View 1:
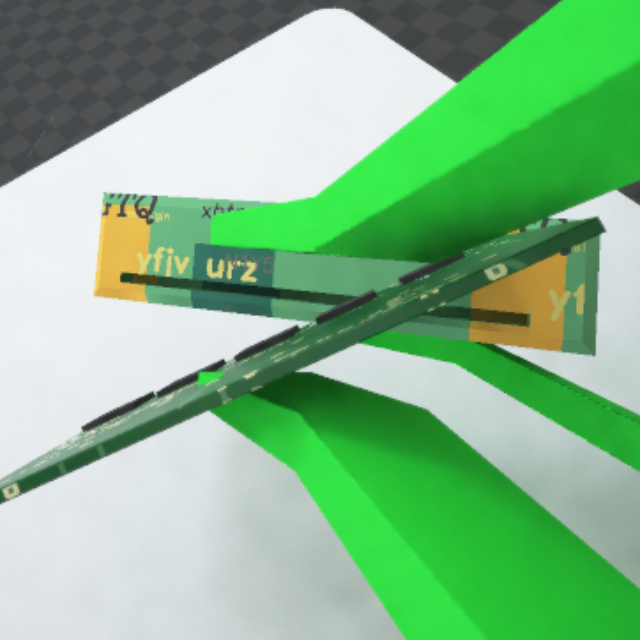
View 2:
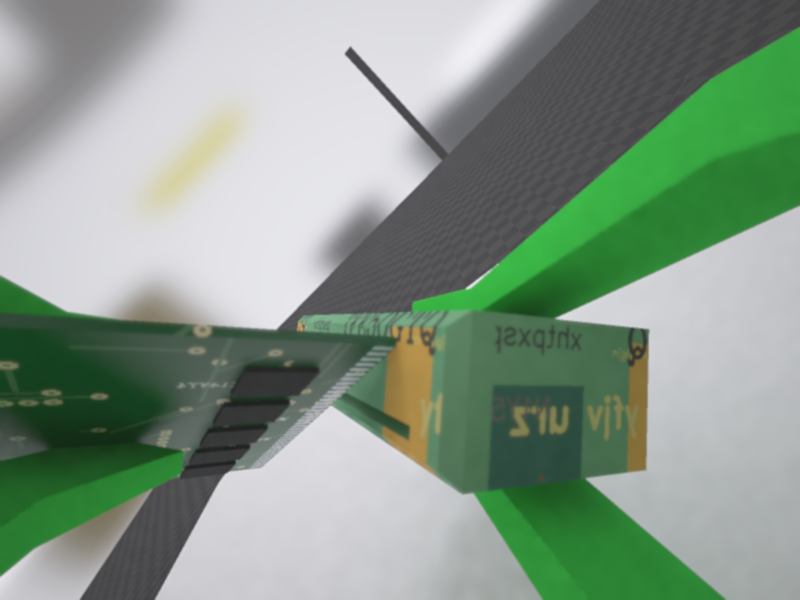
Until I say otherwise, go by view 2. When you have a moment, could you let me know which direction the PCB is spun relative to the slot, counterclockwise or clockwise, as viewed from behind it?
Counterclockwise
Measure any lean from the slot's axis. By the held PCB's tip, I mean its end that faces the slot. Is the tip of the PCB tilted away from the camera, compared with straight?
Yes
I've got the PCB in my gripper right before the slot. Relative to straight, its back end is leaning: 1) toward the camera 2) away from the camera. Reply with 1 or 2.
1
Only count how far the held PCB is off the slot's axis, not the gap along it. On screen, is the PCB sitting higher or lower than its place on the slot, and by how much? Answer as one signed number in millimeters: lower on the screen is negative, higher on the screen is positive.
-6.6 mm
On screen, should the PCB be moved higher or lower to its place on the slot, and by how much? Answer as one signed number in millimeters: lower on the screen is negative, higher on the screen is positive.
+6.6 mm
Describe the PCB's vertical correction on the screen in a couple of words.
Move it up
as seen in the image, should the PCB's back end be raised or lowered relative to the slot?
it should be raised.
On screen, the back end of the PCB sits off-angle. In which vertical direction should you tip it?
Up
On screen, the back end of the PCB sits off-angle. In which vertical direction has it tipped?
Down
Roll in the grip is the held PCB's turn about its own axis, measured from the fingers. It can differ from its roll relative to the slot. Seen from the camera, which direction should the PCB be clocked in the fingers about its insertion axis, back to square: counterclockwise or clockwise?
clockwise
